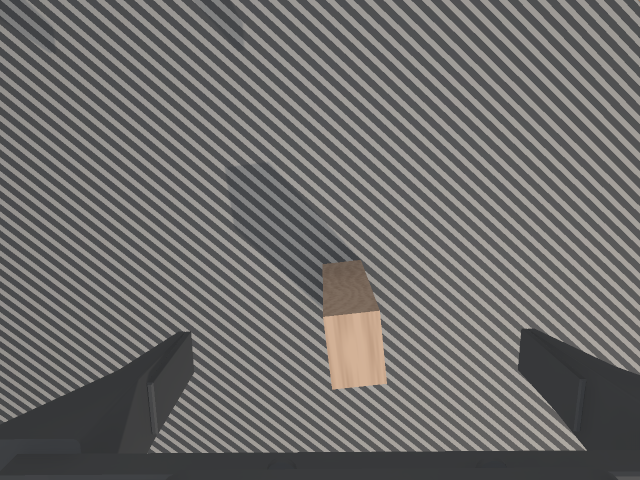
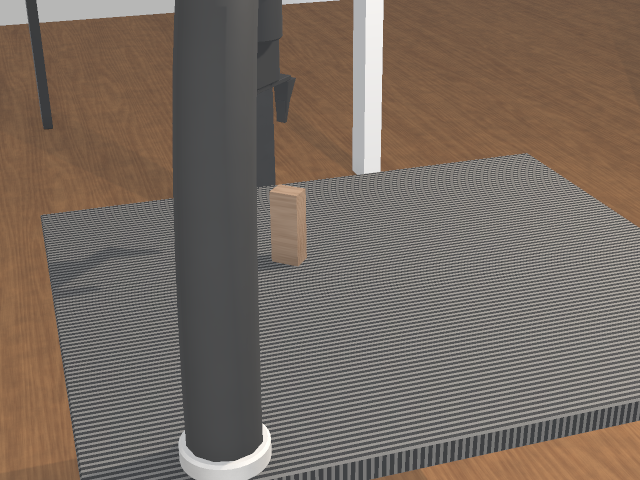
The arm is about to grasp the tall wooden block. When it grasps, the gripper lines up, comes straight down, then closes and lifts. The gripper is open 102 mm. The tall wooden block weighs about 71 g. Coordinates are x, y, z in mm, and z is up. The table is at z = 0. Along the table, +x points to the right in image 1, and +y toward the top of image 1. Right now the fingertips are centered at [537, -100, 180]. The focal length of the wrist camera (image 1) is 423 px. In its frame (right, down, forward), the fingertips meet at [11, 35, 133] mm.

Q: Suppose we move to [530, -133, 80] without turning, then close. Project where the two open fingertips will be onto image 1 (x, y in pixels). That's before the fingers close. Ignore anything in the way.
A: [237, 325] and [419, 324]

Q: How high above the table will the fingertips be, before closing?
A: 80 mm

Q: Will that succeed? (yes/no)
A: yes

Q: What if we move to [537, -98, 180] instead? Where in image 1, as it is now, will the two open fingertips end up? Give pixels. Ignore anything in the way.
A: [192, 347] and [519, 344]

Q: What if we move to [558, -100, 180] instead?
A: [258, 351] and [585, 349]

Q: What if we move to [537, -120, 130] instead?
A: [229, 343] and [462, 341]

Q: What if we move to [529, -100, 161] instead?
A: [186, 327] and [471, 325]
